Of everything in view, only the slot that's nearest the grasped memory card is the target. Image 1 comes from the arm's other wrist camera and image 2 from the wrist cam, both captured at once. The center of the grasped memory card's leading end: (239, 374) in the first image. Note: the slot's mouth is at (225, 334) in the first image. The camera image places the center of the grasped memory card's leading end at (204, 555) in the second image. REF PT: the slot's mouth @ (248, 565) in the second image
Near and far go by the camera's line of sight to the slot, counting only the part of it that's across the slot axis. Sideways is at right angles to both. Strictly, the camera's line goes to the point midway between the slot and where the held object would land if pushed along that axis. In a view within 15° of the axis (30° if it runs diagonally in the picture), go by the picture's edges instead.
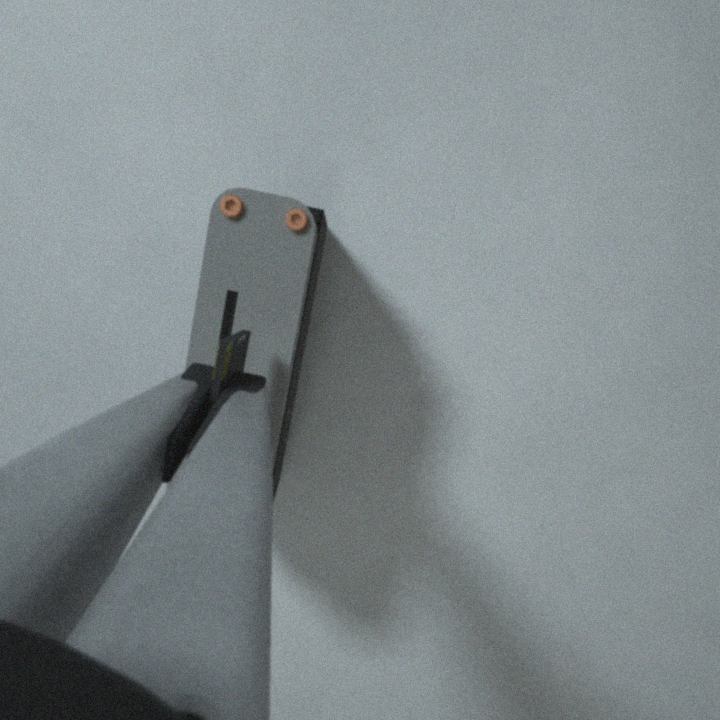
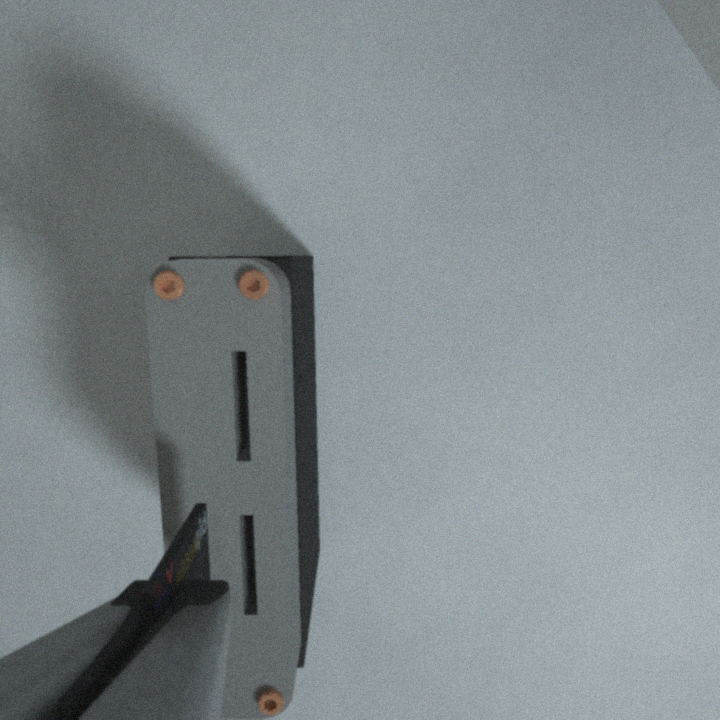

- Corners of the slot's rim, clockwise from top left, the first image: (227, 289), (238, 291), (223, 378), (212, 376)
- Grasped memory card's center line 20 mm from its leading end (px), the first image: (224, 387)
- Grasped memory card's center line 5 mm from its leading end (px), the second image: (198, 568)
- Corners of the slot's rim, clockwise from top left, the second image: (239, 514), (253, 514), (257, 614), (244, 614)
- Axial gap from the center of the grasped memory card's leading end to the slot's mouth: 10 mm
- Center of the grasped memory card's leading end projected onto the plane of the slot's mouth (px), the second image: (216, 532)
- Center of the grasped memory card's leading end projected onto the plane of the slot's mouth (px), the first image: (245, 368)
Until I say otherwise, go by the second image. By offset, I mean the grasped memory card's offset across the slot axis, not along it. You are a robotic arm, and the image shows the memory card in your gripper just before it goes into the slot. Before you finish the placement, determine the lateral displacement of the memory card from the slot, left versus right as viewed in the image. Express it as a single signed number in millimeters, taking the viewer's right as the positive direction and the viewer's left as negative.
-10 mm
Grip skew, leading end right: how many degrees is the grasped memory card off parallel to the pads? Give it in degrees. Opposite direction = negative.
0
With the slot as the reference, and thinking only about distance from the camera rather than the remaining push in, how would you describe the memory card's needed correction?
Further from the camera
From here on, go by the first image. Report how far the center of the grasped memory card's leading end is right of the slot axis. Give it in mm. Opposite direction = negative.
+5
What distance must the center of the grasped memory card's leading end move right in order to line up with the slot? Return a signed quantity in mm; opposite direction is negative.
-5
